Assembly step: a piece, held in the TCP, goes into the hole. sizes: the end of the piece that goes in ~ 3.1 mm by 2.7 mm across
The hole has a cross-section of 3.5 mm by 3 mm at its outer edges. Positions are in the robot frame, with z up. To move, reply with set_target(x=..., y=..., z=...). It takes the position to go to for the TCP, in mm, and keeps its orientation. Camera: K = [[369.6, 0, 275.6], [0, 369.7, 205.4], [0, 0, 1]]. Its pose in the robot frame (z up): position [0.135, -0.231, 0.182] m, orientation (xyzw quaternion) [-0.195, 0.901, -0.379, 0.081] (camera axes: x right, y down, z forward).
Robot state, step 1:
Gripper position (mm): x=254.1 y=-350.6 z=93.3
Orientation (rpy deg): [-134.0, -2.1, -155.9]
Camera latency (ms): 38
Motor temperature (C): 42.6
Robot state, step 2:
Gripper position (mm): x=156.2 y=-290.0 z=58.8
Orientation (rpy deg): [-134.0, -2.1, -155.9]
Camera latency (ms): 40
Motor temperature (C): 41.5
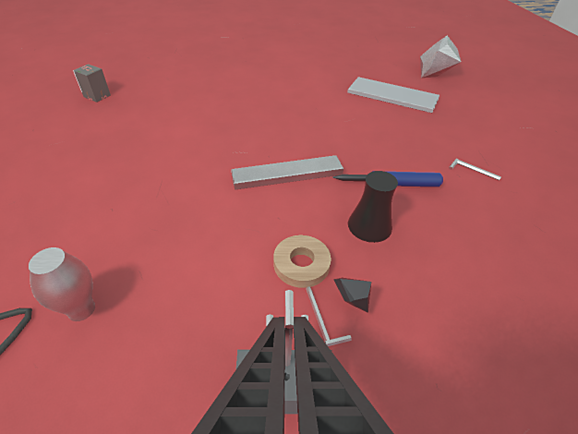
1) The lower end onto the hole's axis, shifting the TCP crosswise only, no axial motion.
set_target(x=156.2, y=-290.0, z=58.8)
